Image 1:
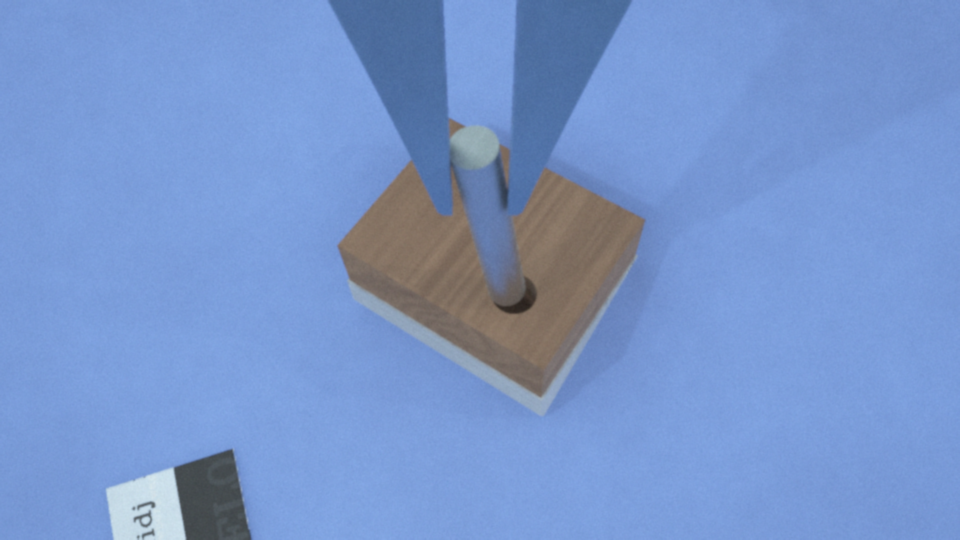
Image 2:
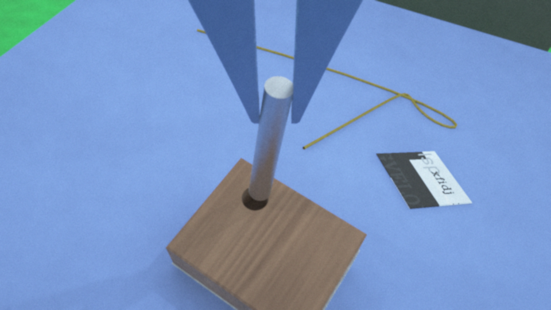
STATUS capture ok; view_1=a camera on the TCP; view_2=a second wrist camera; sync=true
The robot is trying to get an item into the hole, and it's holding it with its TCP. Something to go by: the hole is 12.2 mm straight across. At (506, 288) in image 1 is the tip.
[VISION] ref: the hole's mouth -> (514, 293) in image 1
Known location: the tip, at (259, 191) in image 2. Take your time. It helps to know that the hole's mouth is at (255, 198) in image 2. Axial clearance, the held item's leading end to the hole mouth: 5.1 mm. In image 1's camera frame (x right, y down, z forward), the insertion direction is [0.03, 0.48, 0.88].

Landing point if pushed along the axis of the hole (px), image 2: (259, 196)
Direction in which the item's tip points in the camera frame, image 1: [0.12, 0.42, 0.90]
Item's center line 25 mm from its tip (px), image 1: (496, 246)
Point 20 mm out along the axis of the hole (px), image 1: (514, 257)

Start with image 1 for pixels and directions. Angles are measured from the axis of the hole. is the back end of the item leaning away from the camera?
no

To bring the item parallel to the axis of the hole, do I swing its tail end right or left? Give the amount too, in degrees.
5 degrees right

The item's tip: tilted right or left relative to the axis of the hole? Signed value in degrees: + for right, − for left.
5
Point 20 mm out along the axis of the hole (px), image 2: (254, 177)
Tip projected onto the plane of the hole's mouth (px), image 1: (506, 297)

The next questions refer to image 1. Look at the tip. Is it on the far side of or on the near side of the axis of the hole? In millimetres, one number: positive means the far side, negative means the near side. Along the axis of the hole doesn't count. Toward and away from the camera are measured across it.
-1.1

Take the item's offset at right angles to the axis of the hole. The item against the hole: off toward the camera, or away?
toward the camera

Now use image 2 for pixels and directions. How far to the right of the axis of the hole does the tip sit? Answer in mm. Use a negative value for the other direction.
2.0

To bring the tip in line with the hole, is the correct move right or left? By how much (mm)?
2.0 mm left
